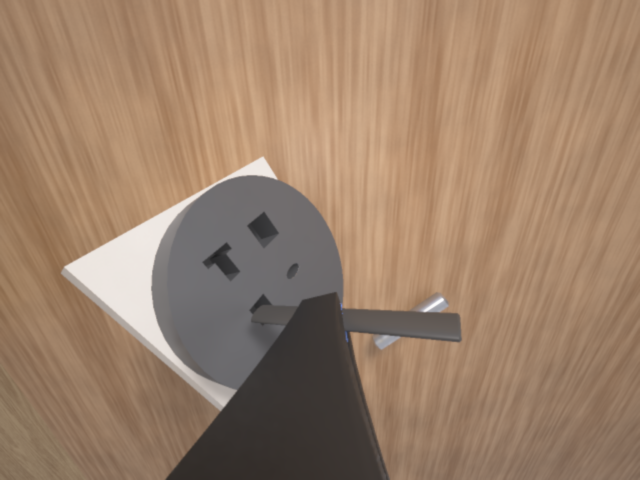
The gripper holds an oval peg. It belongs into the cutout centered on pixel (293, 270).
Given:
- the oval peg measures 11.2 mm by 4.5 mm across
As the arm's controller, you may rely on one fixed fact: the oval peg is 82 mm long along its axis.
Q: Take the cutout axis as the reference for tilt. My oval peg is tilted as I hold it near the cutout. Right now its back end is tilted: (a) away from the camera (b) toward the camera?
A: a

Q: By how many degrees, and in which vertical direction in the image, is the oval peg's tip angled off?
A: 4° up

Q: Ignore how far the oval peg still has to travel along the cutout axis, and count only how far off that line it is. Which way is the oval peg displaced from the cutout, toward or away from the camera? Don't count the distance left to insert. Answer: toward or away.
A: toward

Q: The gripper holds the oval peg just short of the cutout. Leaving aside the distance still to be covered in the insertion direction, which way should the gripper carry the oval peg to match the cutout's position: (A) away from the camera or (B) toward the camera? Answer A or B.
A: A

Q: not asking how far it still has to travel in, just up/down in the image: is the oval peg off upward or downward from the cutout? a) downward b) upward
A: a

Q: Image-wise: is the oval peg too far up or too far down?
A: Too far down

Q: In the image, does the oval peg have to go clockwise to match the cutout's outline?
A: No.

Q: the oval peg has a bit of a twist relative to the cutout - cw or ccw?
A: cw

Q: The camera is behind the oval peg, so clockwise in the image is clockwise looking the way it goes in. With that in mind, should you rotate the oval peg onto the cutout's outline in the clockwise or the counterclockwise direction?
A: Rotate it in the counterclockwise direction.
